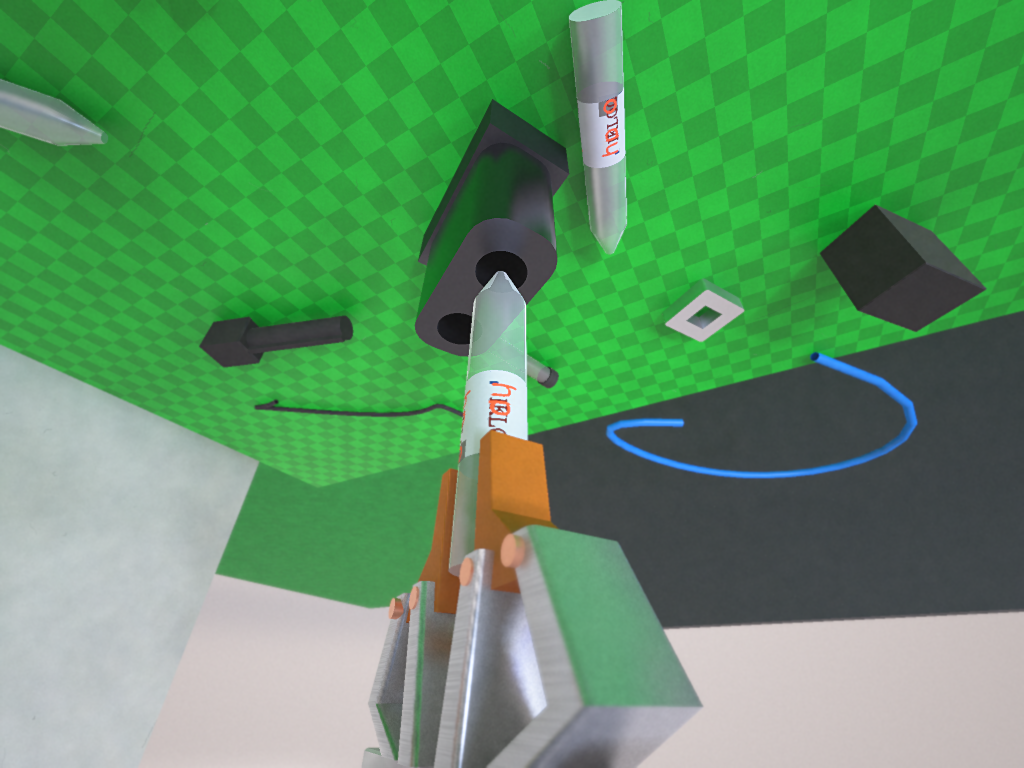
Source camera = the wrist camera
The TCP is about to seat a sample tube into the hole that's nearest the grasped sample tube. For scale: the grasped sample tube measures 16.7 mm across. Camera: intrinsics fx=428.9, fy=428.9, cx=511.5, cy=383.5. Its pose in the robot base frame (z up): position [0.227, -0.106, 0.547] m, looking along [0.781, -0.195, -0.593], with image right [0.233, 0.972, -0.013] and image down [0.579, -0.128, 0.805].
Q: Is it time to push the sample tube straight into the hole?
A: Yes. It's lined up and straight, so slide it straight in.

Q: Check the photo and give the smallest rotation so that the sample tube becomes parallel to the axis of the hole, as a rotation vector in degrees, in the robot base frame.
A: [0, 0, 0]

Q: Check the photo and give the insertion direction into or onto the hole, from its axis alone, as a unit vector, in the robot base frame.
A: [0.00, 0.00, -1.00]

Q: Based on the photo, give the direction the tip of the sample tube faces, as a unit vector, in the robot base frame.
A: [0.00, 0.00, -1.00]

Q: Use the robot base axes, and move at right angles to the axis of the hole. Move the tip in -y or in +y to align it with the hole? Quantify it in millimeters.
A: 0.1 mm +y
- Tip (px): [500, 275]
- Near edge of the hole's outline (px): [502, 250]
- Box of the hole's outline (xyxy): [475, 250, 527, 292]
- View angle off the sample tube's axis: 40 degrees
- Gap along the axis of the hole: 1.6 mm
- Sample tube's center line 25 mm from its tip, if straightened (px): [498, 329]
